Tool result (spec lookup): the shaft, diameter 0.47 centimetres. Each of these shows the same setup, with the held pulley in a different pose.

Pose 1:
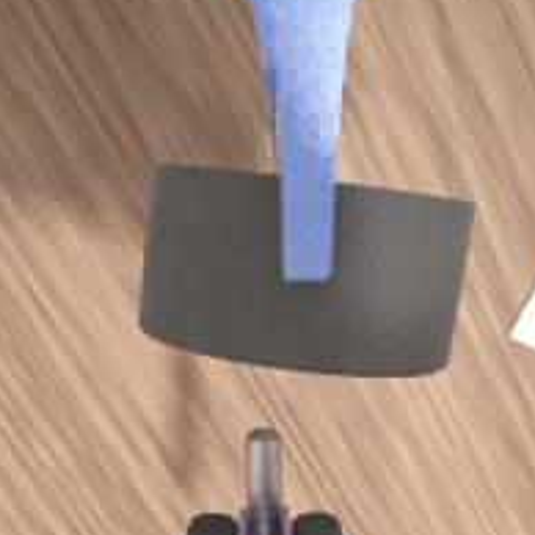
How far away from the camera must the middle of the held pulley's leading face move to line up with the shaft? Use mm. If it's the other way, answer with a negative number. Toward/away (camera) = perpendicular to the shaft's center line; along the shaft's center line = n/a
0
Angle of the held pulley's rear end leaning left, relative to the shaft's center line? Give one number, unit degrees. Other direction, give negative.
-8
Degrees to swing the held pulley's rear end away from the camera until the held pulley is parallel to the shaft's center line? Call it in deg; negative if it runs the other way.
0
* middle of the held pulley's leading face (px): (292, 346)
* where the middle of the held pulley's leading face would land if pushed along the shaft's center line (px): (292, 428)
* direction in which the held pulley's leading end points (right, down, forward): [-0.12, 0.96, 0.25]

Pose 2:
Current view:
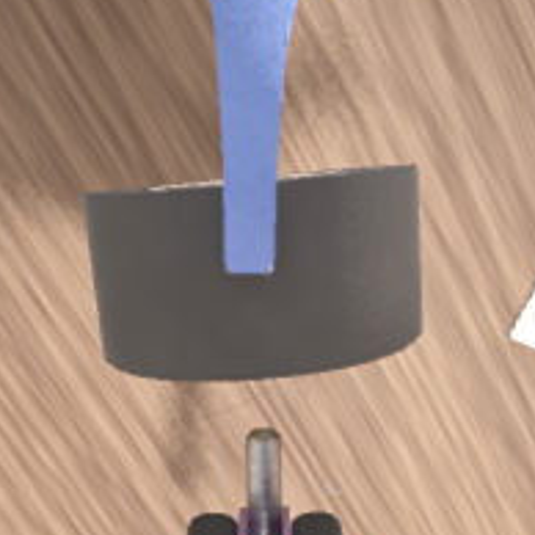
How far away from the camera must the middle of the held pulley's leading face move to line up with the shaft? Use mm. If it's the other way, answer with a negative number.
2
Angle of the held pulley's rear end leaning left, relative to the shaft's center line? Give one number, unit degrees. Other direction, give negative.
4
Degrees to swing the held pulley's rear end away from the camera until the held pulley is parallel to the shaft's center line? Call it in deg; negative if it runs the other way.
3
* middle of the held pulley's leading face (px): (262, 344)
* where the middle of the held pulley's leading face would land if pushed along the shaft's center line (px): (263, 432)
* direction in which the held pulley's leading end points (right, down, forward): [0.08, 0.95, 0.30]

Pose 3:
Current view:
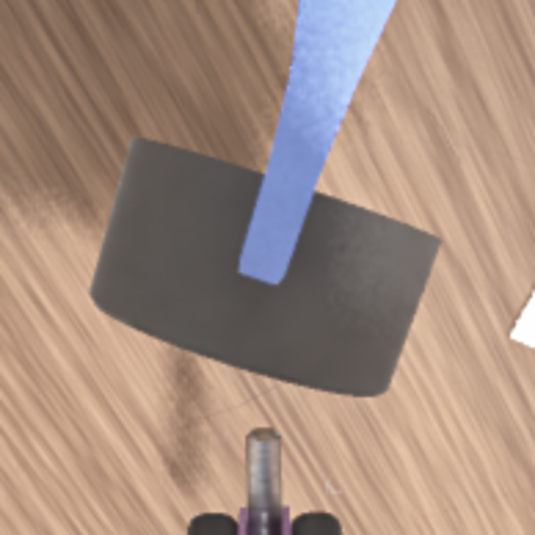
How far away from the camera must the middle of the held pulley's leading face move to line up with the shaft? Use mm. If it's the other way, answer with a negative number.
0
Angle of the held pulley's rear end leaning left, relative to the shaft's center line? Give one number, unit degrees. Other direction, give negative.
-19
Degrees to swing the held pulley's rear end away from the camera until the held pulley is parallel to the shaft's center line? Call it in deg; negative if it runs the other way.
0
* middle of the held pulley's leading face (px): (238, 344)
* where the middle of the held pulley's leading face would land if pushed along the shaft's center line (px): (240, 429)
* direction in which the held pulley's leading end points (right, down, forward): [-0.31, 0.93, 0.22]

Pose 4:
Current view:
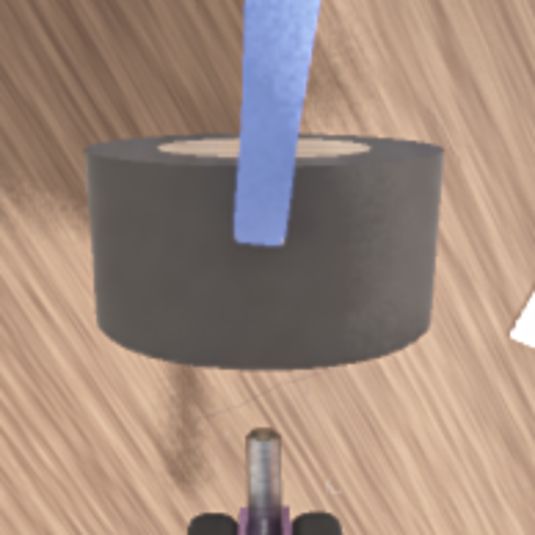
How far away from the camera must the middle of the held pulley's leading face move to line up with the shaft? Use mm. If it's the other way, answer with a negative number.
6
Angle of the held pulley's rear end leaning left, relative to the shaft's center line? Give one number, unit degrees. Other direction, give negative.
-1
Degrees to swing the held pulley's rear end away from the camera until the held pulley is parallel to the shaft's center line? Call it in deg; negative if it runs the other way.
9
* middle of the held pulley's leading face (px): (263, 320)
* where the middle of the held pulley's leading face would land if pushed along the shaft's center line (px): (264, 440)
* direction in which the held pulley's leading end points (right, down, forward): [0.00, 0.92, 0.39]

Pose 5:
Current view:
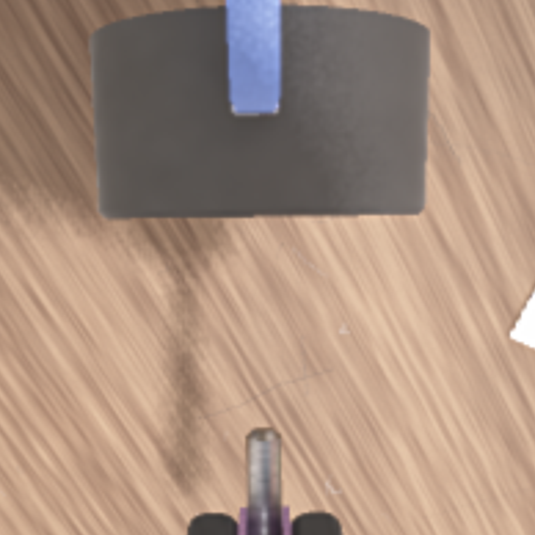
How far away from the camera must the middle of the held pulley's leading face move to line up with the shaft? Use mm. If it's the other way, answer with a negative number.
0
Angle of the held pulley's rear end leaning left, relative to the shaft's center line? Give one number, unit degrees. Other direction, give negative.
0
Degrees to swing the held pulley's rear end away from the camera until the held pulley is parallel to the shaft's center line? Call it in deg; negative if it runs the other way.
0
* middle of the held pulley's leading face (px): (261, 216)
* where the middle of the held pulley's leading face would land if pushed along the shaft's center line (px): (263, 429)
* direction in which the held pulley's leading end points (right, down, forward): [0.01, 0.97, 0.24]

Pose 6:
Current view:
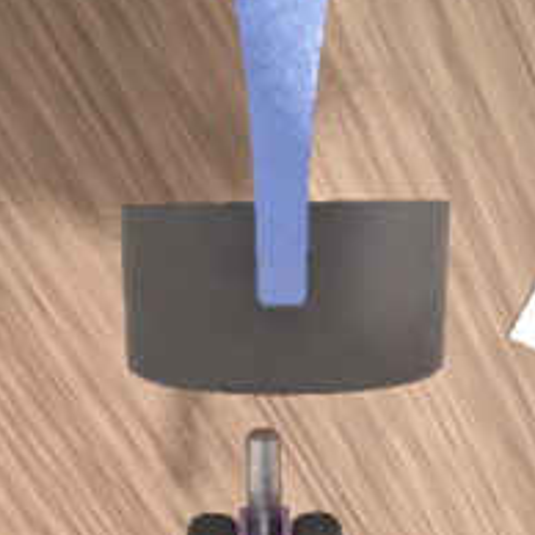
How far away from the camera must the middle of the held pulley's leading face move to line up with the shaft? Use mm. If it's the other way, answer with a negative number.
1
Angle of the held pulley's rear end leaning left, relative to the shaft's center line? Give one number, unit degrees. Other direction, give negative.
0
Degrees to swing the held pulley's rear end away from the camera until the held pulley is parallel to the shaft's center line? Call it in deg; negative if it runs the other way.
0
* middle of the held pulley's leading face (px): (284, 366)
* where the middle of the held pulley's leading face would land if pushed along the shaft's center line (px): (284, 431)
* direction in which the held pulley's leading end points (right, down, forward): [0.01, 0.97, 0.24]

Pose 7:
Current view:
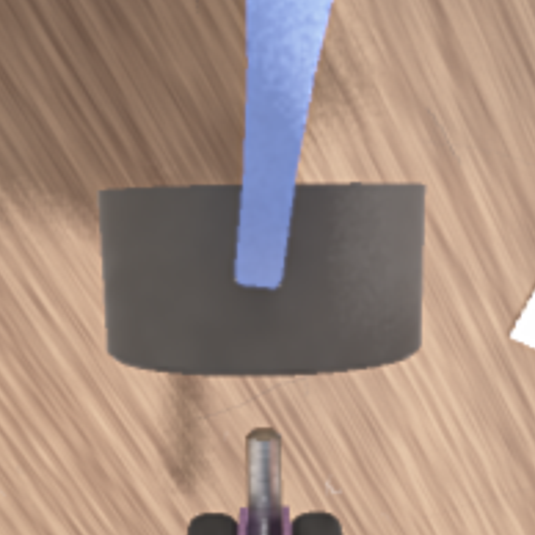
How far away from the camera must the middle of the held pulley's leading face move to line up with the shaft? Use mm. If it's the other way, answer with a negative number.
0
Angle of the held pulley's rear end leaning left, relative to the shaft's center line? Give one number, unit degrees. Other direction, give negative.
0
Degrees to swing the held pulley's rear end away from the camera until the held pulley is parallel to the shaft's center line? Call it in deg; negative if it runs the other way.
0
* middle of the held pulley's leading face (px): (263, 350)
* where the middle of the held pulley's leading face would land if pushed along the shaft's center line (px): (264, 429)
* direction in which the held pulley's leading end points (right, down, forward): [0.02, 0.97, 0.24]

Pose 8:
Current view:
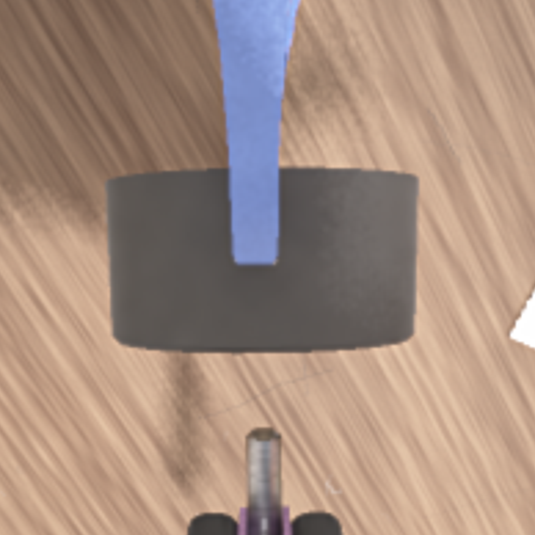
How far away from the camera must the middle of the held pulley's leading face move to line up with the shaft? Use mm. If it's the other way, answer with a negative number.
-5
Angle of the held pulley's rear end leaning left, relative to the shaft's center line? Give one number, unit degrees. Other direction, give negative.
0
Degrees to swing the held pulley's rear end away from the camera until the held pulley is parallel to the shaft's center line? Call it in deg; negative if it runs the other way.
-2
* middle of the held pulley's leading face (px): (263, 338)
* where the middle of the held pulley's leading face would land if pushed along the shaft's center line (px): (264, 421)
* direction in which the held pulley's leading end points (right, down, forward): [0.01, 0.98, 0.20]
